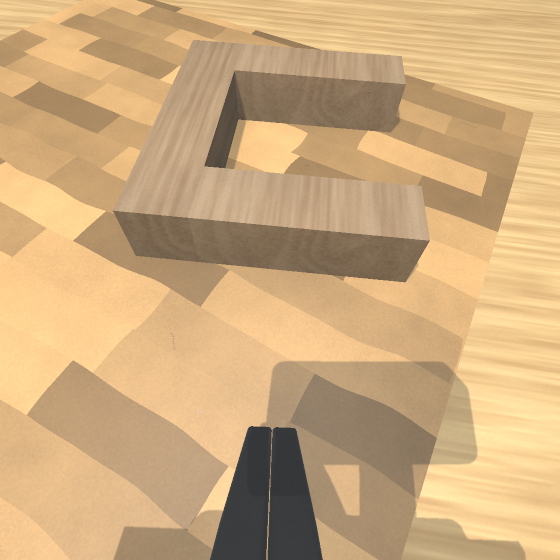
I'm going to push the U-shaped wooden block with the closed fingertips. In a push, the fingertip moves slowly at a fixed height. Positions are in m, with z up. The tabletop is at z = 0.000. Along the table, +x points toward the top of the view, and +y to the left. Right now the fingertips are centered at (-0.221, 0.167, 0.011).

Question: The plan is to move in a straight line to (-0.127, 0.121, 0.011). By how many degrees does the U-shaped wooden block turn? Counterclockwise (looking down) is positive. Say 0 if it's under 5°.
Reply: 19

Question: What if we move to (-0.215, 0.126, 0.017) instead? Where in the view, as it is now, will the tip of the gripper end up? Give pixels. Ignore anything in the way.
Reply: (423, 414)
